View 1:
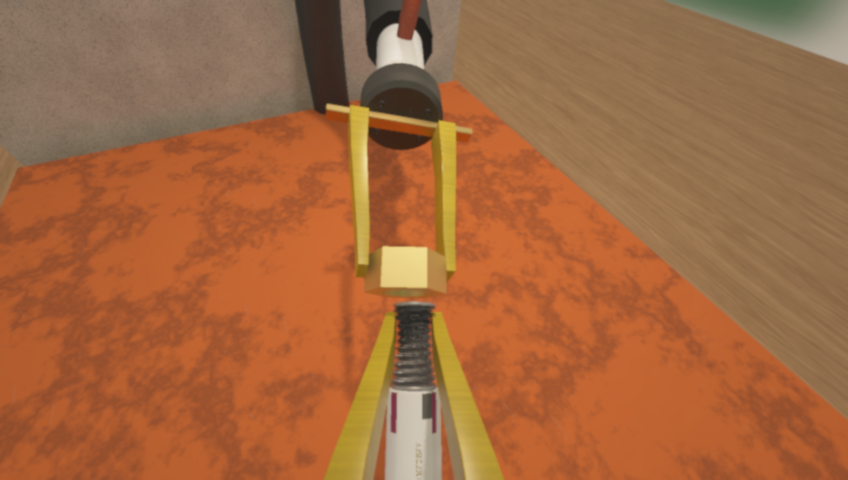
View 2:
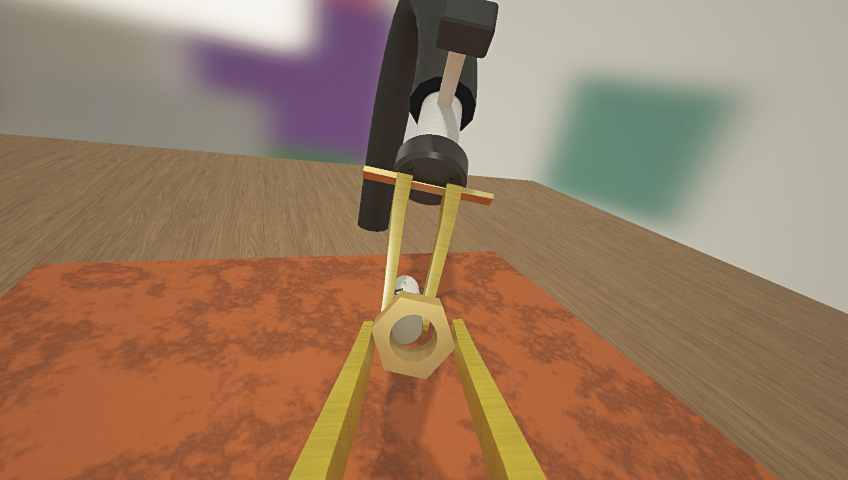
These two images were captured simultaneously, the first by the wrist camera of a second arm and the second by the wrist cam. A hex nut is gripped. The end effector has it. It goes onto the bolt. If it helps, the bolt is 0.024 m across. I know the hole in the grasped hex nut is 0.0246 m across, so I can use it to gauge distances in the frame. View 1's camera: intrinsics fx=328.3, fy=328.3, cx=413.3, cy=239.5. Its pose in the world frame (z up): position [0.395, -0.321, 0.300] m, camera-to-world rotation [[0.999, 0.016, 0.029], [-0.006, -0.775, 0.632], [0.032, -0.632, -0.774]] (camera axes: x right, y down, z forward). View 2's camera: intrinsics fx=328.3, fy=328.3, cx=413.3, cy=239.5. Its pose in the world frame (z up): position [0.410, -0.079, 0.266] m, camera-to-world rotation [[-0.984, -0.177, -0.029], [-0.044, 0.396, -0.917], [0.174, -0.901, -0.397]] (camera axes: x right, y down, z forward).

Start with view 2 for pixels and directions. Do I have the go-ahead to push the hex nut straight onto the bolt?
Not yet. Move the hex nut 0.5 cm left and 0.1 cm away from the camera. Then guide it straight on.
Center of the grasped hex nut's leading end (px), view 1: (405,293)
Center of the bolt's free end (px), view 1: (414,303)
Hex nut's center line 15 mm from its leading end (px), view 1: (405,266)
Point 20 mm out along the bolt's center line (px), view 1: (414,267)
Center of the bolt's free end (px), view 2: (403,326)
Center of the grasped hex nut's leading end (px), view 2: (413,326)
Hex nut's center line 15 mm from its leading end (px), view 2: (413,335)
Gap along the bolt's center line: 0.5 cm
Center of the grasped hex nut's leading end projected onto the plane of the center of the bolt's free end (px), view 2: (412,324)
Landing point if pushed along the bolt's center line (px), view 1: (404,303)
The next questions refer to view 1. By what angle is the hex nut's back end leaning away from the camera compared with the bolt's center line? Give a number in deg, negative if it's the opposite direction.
0
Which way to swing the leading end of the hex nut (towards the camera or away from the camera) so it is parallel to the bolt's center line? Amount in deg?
0°
